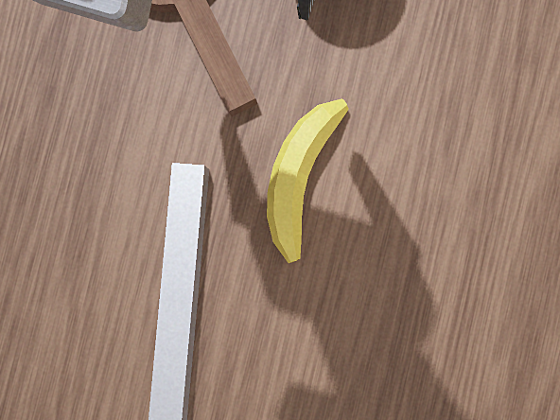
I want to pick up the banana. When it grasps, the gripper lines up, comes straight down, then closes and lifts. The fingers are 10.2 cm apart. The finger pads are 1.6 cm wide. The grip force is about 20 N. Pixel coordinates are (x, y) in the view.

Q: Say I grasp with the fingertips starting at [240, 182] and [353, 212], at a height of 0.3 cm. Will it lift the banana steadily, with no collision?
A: Yes.
